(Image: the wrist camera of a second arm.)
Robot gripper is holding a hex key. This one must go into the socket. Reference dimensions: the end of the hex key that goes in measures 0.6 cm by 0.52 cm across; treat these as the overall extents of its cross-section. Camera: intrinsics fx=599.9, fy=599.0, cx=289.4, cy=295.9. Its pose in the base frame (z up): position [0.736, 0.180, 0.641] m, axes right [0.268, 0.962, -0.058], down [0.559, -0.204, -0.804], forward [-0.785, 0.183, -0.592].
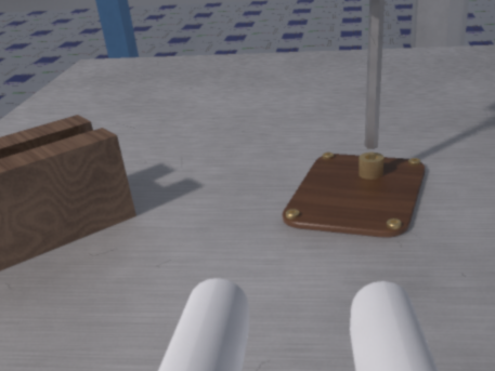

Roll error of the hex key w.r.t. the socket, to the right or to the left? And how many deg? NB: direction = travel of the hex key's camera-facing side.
Unclear from this view: probably between 28 degrees left and 9 degrees right. A closer look or another angle would help.
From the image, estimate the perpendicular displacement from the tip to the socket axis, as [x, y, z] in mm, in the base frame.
[0.1, 0.2, 0.0]
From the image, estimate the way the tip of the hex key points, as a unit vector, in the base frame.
[0.06, -0.04, -1.00]
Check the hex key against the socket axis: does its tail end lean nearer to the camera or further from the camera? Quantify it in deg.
Further, 4 degrees
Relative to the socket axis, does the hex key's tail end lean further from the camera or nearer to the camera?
Further
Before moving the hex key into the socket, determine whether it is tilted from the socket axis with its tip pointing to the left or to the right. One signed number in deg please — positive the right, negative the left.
-1
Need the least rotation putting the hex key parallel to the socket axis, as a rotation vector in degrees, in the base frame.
[2, 4, 0]
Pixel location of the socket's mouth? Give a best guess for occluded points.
(371, 157)
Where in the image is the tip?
(371, 147)
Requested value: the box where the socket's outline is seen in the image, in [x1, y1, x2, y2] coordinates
[364, 154, 378, 159]
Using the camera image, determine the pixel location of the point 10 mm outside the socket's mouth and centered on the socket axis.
(371, 135)
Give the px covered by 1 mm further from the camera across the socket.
0.9
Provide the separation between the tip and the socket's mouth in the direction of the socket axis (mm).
5 mm
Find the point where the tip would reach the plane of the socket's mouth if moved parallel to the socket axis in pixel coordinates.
(370, 157)
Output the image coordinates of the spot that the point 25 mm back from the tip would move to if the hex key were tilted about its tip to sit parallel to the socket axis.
(372, 90)
